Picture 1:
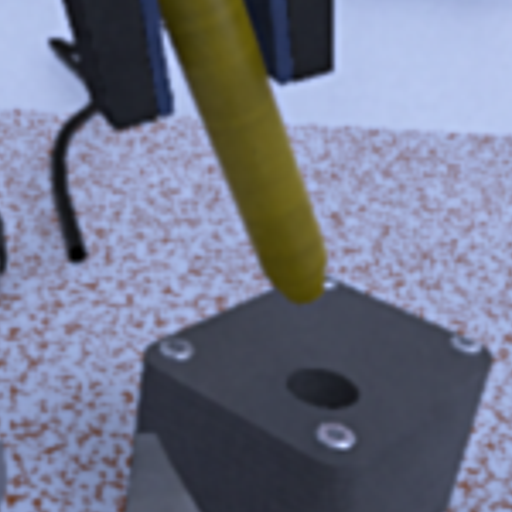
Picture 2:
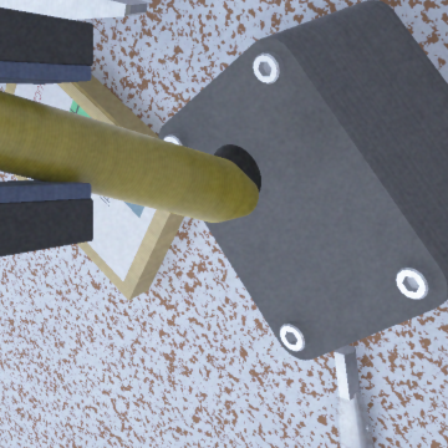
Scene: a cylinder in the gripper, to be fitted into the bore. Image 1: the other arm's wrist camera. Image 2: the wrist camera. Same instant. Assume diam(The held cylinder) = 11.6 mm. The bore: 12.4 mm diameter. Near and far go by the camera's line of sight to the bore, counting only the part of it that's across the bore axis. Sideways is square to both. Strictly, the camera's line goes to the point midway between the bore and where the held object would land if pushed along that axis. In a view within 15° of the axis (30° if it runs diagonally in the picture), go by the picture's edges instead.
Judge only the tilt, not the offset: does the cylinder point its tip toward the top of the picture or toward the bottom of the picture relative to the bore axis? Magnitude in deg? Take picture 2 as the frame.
down, 27.5°
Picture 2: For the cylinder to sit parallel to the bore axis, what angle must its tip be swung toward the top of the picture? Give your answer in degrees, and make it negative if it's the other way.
27.5
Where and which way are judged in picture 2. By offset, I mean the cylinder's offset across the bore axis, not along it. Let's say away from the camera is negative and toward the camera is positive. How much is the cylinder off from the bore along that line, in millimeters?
+10.7 mm
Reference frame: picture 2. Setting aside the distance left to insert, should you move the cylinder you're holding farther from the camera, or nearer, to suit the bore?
Farther
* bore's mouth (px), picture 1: (322, 387)
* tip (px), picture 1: (305, 291)
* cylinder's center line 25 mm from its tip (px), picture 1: (261, 172)
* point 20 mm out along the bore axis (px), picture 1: (346, 280)
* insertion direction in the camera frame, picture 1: [-0.13, 0.90, 0.43]
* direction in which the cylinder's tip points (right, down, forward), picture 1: [0.33, 0.75, 0.57]
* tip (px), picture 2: (243, 197)
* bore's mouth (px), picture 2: (236, 173)
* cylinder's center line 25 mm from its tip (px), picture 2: (143, 170)
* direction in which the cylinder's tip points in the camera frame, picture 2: [0.80, 0.22, 0.55]
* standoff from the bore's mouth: 12.0 mm
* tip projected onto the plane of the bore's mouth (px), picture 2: (284, 177)
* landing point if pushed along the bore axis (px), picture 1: (293, 351)
